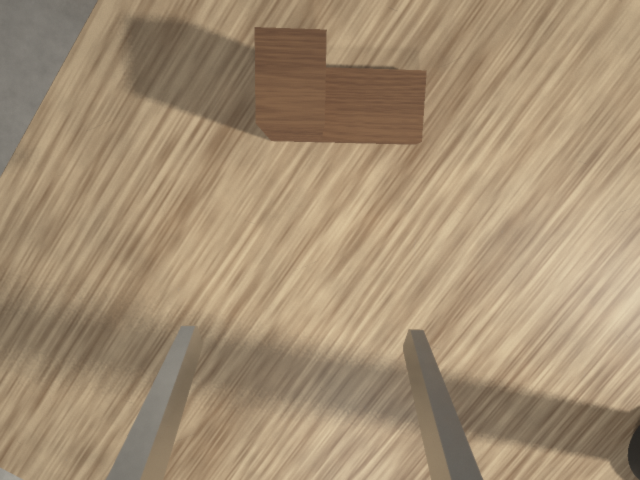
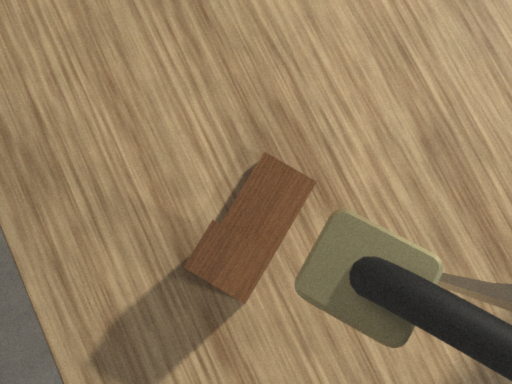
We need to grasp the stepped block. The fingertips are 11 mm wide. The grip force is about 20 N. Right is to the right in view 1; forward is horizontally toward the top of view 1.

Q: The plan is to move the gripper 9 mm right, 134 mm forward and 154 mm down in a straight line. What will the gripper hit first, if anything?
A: The stepped block
